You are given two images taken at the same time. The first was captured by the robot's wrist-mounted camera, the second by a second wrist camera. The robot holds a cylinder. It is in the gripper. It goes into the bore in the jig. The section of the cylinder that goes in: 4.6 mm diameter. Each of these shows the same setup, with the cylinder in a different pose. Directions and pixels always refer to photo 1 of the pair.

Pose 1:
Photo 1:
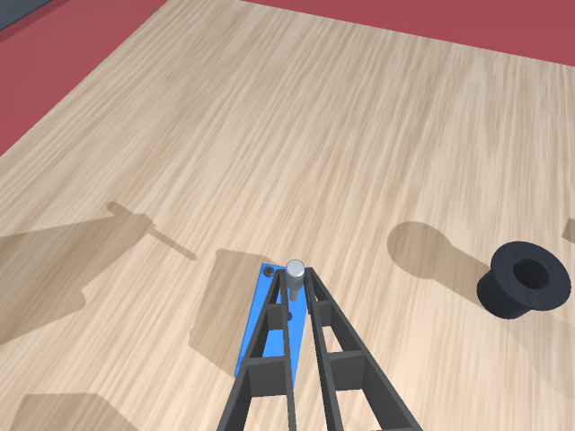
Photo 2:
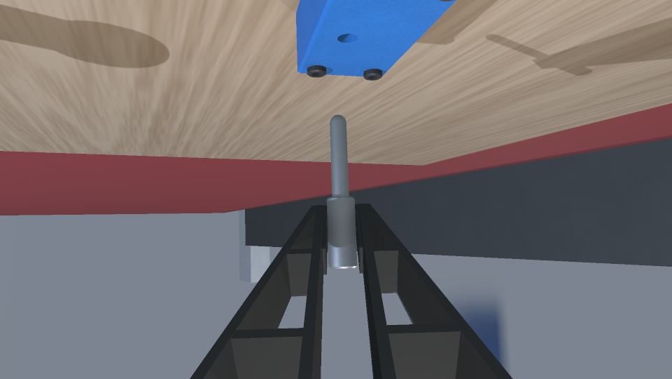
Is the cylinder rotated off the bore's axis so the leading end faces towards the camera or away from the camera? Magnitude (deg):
3 degrees away
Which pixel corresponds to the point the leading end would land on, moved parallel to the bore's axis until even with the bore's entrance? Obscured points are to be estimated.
(293, 312)
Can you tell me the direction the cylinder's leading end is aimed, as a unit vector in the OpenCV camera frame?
[0.00, 0.49, 0.87]
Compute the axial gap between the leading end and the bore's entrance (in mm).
21.1

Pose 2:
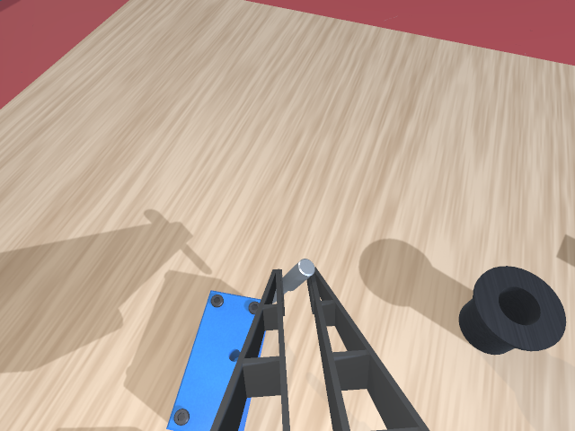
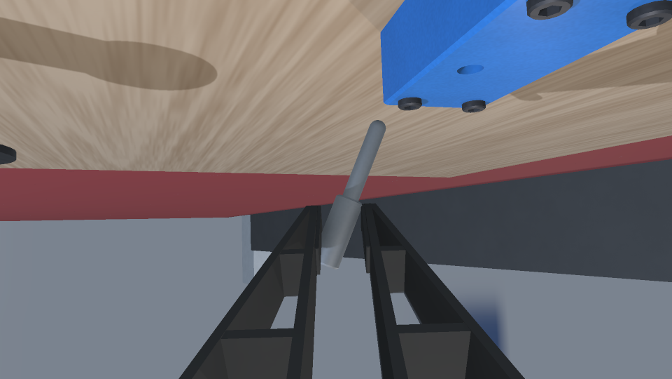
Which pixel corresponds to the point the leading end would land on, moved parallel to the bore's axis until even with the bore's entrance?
(270, 303)
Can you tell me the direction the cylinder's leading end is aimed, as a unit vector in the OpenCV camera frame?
[-0.39, 0.50, 0.77]
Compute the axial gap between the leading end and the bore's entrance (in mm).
4.8
